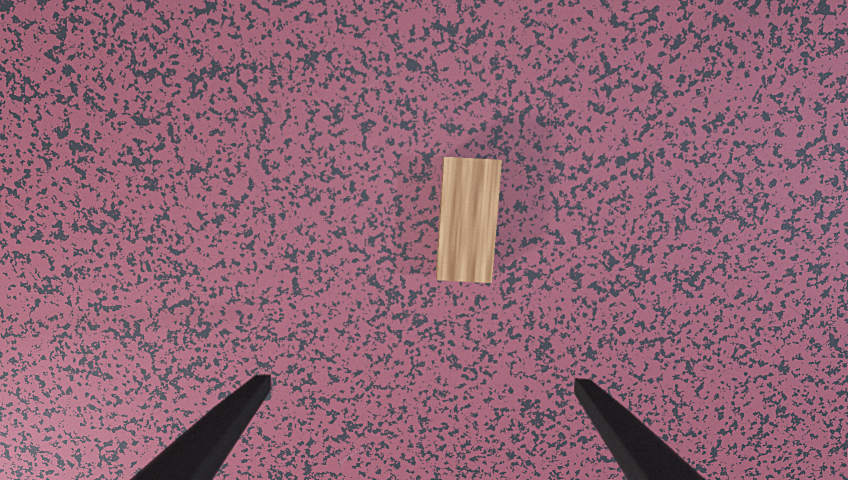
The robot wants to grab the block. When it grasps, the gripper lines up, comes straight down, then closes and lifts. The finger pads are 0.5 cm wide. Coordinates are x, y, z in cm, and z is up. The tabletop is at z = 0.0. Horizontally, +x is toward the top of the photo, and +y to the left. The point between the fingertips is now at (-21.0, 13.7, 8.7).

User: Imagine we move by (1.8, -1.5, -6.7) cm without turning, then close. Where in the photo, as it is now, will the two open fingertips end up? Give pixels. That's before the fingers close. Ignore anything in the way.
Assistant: (357, 266) and (563, 268)

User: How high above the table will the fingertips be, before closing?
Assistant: 2.0 cm

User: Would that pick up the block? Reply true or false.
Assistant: false
